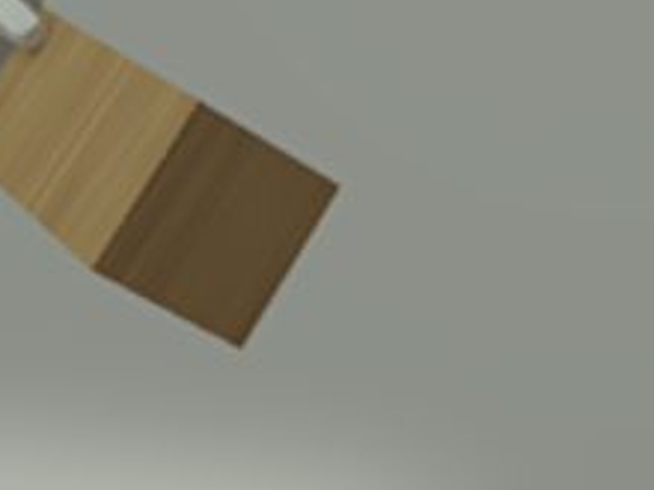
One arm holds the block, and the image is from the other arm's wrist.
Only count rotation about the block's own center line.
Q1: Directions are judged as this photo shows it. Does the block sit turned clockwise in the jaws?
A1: no

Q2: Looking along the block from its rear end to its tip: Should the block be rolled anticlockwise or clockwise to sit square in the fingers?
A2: anticlockwise

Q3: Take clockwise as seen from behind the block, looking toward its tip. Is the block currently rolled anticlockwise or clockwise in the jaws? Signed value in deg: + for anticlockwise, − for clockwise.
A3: -22.4

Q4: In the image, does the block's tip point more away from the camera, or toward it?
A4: toward

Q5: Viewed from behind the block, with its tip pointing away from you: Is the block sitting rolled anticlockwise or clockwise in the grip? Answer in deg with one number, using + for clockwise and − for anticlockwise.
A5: 22.4
